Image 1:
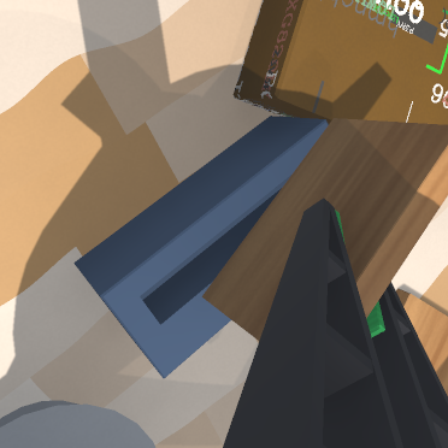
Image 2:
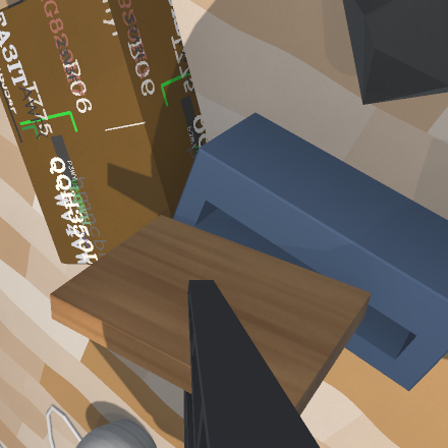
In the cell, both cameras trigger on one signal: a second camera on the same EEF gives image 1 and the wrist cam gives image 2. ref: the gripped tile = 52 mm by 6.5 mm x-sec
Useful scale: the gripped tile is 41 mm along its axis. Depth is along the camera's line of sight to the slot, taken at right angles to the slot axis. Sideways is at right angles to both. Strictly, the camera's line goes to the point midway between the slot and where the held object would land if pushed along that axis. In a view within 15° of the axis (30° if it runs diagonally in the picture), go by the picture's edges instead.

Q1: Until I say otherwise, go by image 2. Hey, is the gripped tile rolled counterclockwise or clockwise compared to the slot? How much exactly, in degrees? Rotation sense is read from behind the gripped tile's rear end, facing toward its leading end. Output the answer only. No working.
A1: counterclockwise, 16°
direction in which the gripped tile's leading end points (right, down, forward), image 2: [0.61, -0.43, 0.66]

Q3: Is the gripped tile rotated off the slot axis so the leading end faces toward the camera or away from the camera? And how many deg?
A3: 0°
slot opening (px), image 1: (243, 234)
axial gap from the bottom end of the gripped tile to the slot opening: 3.4 mm
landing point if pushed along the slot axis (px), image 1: (272, 209)
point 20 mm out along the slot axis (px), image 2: (256, 321)

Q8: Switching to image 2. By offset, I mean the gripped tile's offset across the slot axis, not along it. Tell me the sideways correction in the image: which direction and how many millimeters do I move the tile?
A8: Right, 9.0 mm
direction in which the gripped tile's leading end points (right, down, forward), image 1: [-0.46, -0.09, 0.89]
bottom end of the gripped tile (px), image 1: (279, 211)
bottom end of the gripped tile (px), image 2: (254, 261)
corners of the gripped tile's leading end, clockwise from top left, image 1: (333, 118), (349, 135), (221, 311), (201, 296)
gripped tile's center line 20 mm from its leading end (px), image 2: (210, 304)
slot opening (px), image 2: (295, 276)
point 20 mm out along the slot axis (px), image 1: (286, 254)
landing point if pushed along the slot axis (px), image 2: (261, 254)
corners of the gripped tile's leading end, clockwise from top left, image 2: (161, 214), (371, 292), (364, 316), (160, 236)
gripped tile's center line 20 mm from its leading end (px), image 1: (327, 228)

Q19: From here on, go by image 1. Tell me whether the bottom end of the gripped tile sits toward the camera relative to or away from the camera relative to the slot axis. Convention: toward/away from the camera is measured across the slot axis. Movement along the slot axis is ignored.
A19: away
